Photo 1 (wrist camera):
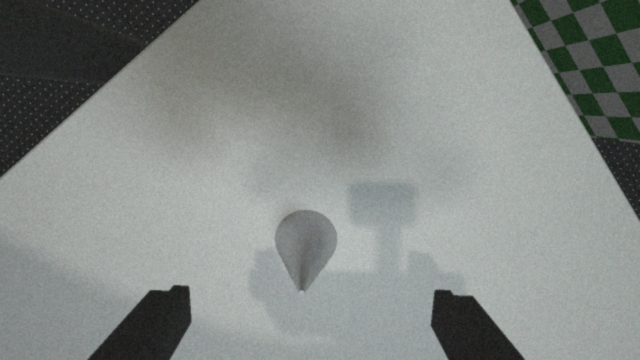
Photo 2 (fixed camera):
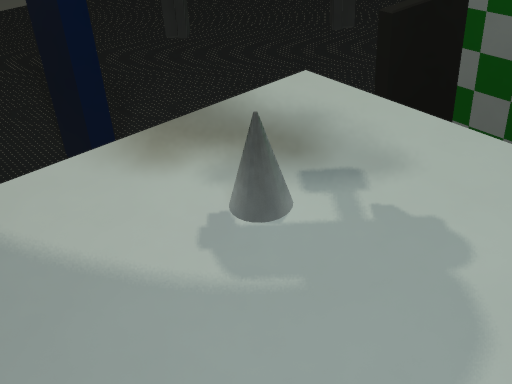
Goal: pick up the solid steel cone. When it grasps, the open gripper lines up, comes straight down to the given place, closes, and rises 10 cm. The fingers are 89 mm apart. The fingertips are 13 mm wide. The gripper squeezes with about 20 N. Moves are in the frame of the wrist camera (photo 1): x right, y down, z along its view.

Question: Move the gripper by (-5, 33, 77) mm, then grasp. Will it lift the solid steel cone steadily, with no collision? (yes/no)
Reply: no

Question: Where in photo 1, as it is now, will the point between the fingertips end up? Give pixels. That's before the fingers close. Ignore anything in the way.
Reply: (306, 312)

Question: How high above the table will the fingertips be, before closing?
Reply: 48 mm

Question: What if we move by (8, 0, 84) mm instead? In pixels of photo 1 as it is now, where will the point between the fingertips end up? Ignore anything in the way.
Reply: (328, 254)

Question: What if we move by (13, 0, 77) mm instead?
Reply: (337, 257)

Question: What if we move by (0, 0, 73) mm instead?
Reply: (315, 259)

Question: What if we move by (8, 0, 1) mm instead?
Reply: (334, 305)
